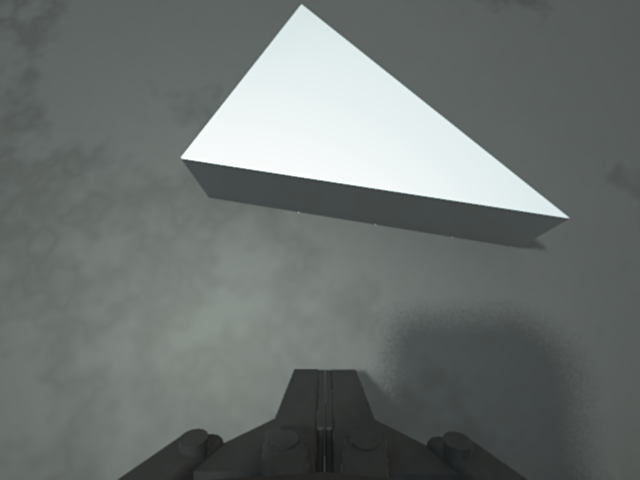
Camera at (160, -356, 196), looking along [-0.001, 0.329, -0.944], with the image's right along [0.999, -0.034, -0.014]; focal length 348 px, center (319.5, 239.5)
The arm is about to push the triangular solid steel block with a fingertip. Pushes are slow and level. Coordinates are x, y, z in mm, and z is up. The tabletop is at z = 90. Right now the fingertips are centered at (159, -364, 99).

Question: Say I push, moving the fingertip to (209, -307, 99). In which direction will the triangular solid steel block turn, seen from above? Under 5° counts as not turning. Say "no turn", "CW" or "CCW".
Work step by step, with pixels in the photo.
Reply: The push goes from (324, 392) to (478, 185).
In the photo, it goes mostly up.
The center of mass is at (340, 142). Projected to the push's height, it's at (339, 148).
The push's line passes right of the center of mass.
Pushing up, right of the center of mass, turns it counterclockwise.
Answer: CCW

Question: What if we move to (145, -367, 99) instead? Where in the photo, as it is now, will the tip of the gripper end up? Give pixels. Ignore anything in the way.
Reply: (267, 409)
